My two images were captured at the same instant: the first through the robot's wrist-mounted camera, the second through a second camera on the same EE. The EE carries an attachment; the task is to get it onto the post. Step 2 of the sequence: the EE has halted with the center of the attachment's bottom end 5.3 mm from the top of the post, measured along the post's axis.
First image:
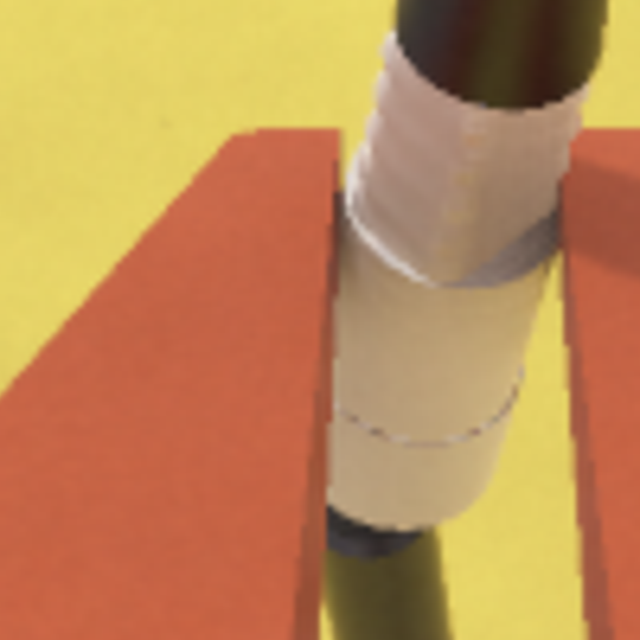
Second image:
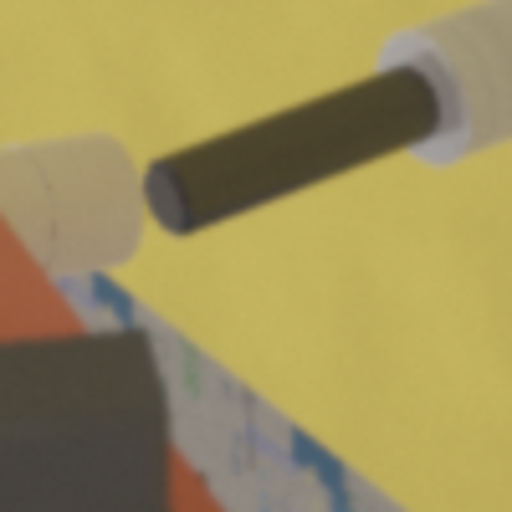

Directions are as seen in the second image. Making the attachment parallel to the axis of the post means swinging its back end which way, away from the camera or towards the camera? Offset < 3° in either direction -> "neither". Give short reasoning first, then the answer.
If it were straight, the attachment would be seen about 65° from end-on
It's seen about 58° from end-on
Its back end leans 65 - 58 = 7° towards the camera, so its leading end points away from the camera
So: away

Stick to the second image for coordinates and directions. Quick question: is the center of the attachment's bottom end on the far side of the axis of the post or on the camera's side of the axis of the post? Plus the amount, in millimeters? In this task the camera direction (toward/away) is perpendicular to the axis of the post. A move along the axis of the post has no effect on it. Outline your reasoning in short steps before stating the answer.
The second image: leading end at (108, 199), post at (162, 200)
The first image: leading end at (395, 440), post at (369, 496)
Let g be the gap along the axis, d the offset away from the second image's camera, and s the offset downward in the second image
s ≈ -1.9 mm
In the second image it looks 4.5 mm out along the axis: 0.89 g + 0.45 d = 4.5
In the first image it looks 3.0 mm out along the axis: 0.54 g + 0.77 d - 0.34 s = 3.0
Solving: g = 5.4 mm, d = -0.8 mm
So: 0.8 mm to the camera's side

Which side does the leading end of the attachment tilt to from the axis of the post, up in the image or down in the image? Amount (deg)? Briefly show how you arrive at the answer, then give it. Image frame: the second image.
Leading end at (108, 199)
10 mm back along its center line: (13, 215)
If it were straight, that would be at (13, 236)
The difference has a component of 19.2 px up in the image
At about 11.16 px/mm, that's 19.2 / 11.16 = 1.7 mm
Its back end leans asin(1.7 / 10) = 10° that way, so its leading end points down in the image
So: 10° down
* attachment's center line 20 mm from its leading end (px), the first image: (444, 244)
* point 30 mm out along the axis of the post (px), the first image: (319, 192)
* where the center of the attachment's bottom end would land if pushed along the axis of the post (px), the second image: (157, 180)
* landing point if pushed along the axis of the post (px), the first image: (402, 488)

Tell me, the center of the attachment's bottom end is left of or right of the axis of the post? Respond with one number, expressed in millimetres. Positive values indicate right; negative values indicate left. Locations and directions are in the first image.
2.1

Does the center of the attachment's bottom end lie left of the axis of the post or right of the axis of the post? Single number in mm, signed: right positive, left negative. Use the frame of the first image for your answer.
2.1

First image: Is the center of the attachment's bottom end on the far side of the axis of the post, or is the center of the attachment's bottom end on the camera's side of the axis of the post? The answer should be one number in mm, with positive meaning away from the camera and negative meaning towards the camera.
0.1

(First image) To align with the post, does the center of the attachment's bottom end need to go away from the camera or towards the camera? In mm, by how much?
0.1 mm towards

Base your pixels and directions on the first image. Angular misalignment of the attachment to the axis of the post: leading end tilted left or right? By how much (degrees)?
12° left

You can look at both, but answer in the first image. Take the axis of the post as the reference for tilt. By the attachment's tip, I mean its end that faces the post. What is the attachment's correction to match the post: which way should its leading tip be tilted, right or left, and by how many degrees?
Right, 12 degrees
